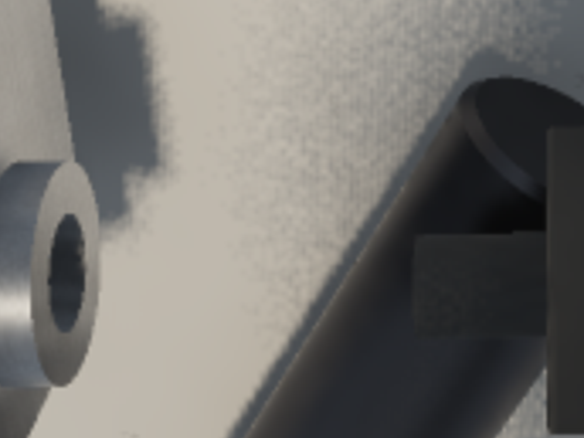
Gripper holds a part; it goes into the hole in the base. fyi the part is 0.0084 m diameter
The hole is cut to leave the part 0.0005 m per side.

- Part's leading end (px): [418, 286]
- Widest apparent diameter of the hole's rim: 120 px
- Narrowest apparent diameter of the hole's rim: 37 px
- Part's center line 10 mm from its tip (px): [538, 284]
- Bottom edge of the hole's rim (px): [65, 333]
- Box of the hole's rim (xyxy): [48, 213, 85, 333]
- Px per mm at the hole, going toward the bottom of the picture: 12.8
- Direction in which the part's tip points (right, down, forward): [-1.00, 0.02, 0.02]
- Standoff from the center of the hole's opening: 27.3 mm
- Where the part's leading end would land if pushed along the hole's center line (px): [91, 292]
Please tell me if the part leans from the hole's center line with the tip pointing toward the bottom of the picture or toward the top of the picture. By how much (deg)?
0°
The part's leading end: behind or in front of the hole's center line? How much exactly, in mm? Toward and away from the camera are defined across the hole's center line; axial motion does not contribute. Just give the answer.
Behind, 6.5 mm
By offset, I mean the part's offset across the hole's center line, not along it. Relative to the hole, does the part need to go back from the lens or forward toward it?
Forward toward the lens, 6.5 mm.
